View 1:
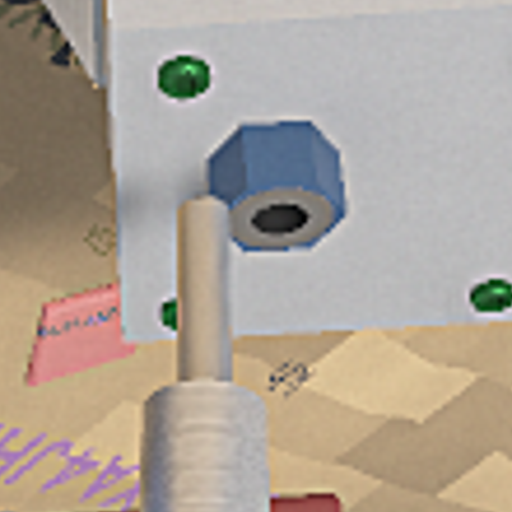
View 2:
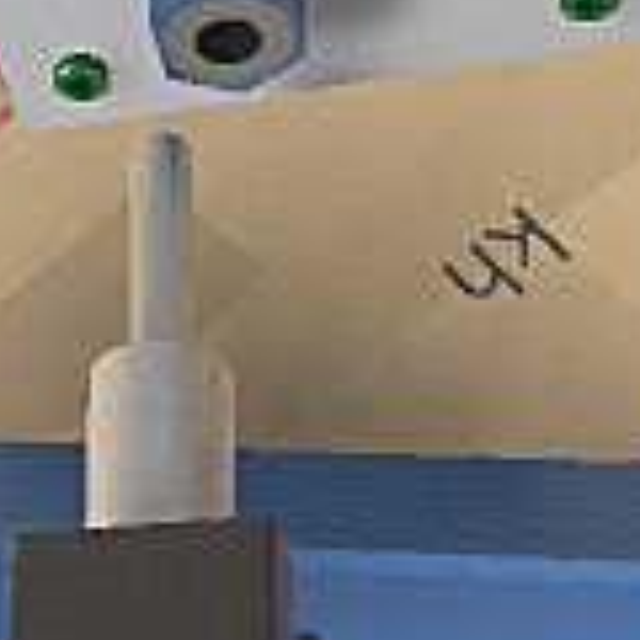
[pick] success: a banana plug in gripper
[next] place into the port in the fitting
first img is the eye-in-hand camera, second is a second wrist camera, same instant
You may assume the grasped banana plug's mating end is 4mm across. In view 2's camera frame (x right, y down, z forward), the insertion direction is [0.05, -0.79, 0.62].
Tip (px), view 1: (203, 206)
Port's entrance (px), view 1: (280, 218)
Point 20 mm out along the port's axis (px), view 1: (306, 444)
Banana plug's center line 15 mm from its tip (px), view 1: (204, 375)
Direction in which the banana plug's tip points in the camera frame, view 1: [0.06, -0.83, 0.55]
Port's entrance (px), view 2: (228, 41)
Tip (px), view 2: (162, 142)
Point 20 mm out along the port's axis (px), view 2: (237, 290)
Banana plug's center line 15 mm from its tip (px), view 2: (161, 335)
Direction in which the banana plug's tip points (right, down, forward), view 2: [0.06, -0.83, 0.55]
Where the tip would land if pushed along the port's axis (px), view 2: (161, 116)
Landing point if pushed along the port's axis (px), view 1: (201, 181)

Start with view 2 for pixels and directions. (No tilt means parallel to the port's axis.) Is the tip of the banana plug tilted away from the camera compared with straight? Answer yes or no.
no

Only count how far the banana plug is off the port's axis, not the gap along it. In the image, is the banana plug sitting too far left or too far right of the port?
Left

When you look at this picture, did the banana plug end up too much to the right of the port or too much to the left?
left

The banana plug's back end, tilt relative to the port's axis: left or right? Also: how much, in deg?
1° left

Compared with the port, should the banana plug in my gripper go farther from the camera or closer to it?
It should go closer to the camera.
